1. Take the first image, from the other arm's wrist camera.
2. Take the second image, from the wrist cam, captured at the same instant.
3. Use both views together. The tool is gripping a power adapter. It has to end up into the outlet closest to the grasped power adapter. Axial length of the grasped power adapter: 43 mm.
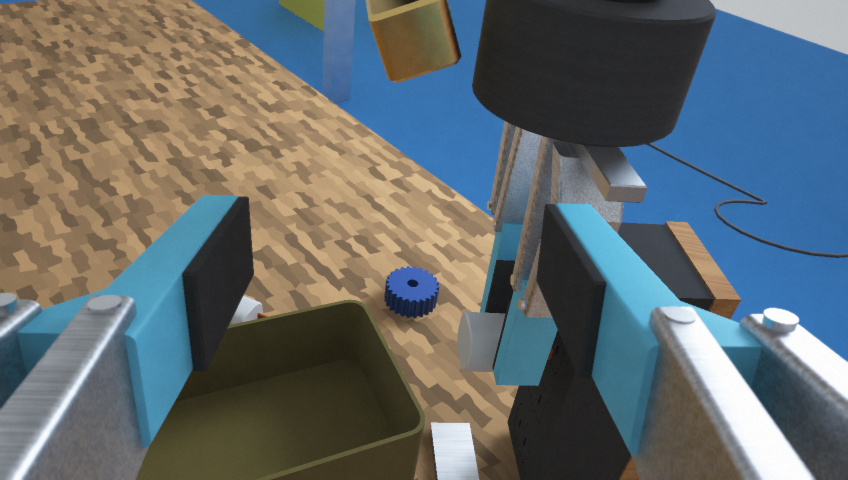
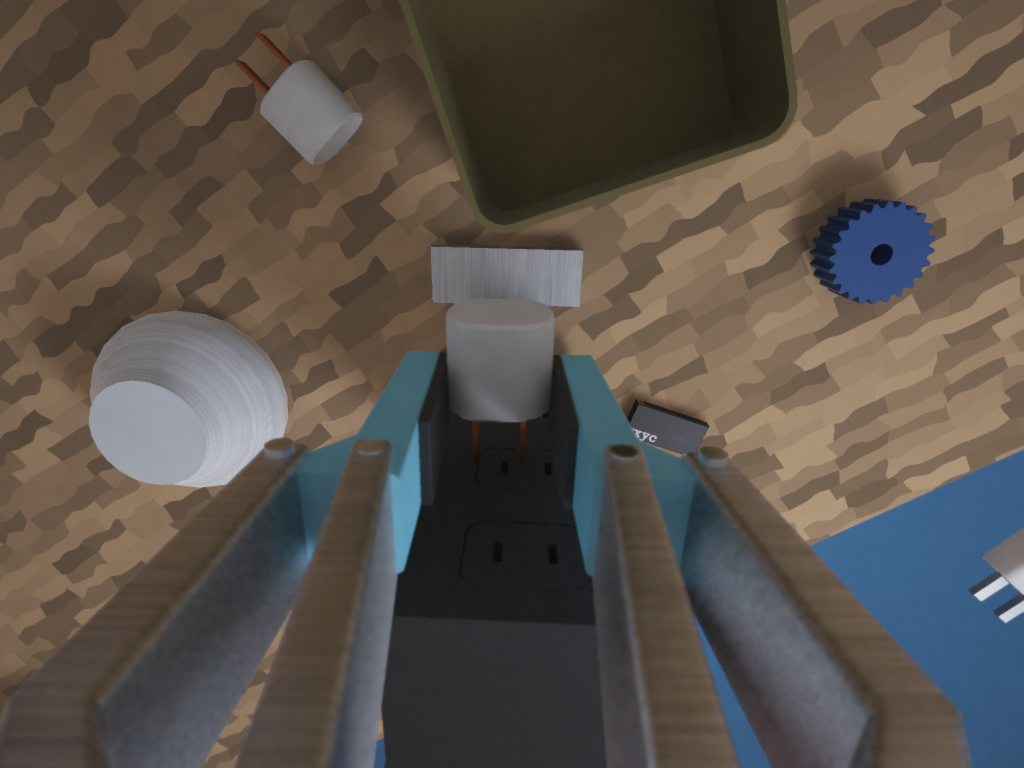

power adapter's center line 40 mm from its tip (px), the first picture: (468, 341)

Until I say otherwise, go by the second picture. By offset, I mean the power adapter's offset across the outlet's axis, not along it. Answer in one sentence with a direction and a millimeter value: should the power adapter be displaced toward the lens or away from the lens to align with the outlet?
It should be displaced 6 mm away from the lens.

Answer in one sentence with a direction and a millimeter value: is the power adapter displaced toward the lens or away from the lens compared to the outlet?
It is displaced 6 mm toward the lens.
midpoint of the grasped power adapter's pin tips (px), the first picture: (548, 344)
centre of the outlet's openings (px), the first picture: (553, 341)
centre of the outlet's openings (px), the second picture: (526, 468)
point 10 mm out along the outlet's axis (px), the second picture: (527, 437)
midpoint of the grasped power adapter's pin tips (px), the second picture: (499, 458)
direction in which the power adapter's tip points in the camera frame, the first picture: [0.99, 0.06, 0.15]

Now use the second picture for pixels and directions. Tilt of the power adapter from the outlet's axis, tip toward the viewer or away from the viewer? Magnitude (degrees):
away, 1.8 degrees
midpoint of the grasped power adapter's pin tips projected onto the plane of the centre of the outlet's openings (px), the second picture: (498, 477)
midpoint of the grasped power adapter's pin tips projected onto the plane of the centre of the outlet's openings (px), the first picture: (560, 344)
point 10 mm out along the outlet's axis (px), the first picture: (534, 340)
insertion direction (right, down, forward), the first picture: [0.99, 0.04, 0.12]
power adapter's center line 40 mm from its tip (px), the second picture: (500, 321)

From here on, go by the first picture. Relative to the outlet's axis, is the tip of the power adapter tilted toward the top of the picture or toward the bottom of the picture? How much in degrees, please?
down, 0.8 degrees
